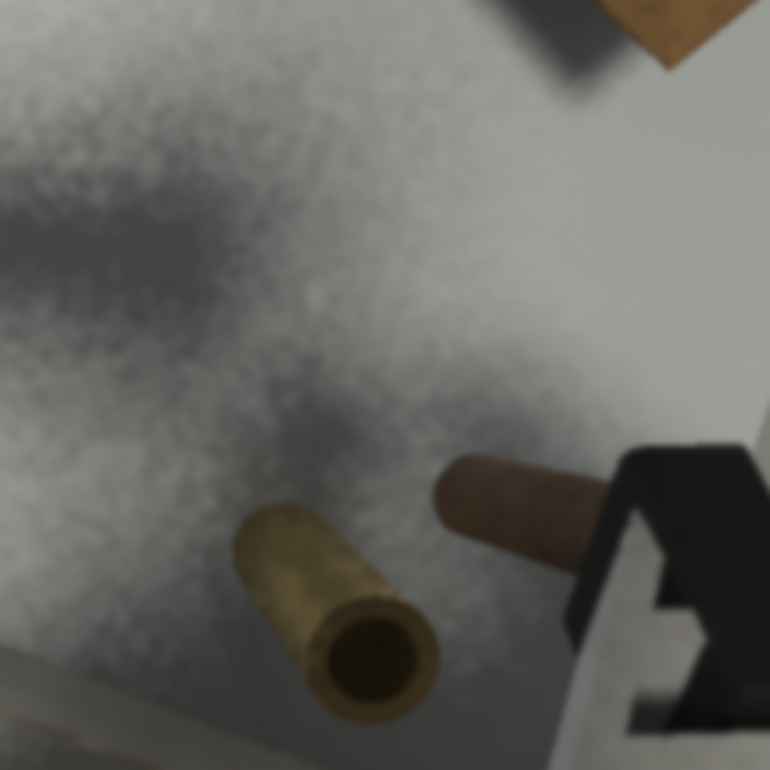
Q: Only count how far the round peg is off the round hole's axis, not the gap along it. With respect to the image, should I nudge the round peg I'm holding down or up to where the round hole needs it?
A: down
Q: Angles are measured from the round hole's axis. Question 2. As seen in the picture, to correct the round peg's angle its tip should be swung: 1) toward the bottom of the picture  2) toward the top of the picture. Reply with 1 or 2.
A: 2
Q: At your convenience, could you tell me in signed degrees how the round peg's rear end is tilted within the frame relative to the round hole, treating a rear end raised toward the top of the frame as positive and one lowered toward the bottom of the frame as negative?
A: +3°
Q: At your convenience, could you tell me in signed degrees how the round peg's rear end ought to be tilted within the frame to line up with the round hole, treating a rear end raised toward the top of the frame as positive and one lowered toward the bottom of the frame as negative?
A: -3°
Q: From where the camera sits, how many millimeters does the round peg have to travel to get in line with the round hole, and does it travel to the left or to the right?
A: 6.6 mm, to the left
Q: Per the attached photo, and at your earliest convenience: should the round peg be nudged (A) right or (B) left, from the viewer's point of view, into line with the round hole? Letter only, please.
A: B
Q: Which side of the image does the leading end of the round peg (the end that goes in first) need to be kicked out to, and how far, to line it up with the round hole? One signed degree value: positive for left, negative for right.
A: -6°
